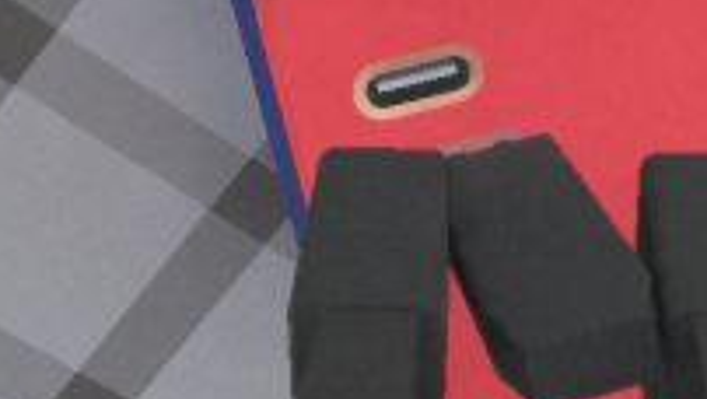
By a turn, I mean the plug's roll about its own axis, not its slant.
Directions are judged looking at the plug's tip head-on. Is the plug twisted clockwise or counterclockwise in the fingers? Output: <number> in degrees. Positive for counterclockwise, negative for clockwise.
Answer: -13
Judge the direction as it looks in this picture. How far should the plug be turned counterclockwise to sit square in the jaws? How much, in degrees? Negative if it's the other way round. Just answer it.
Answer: -13
